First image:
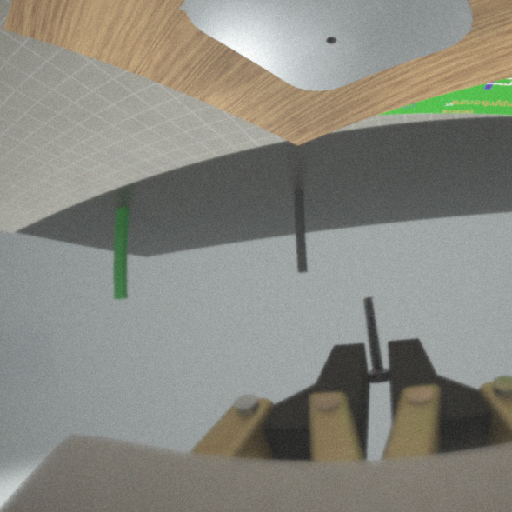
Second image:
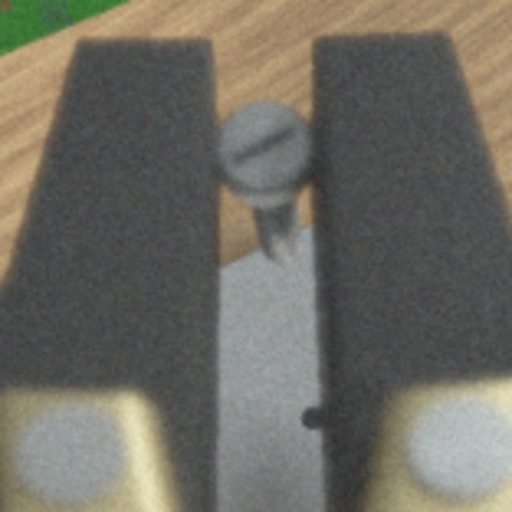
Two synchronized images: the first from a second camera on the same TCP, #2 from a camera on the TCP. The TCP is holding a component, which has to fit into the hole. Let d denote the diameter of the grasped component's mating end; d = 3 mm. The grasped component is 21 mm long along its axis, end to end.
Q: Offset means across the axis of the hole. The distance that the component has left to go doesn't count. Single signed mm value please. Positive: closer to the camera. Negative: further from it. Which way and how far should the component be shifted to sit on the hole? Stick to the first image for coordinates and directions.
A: 2.5

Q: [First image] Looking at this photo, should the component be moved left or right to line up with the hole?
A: It should be moved left.

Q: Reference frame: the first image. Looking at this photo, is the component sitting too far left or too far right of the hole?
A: It's sitting too far right.

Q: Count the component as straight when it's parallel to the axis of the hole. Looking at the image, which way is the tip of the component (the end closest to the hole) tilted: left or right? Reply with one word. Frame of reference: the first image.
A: left

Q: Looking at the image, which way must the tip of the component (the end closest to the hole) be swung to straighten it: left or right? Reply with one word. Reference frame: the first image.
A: right

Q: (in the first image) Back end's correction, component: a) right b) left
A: b
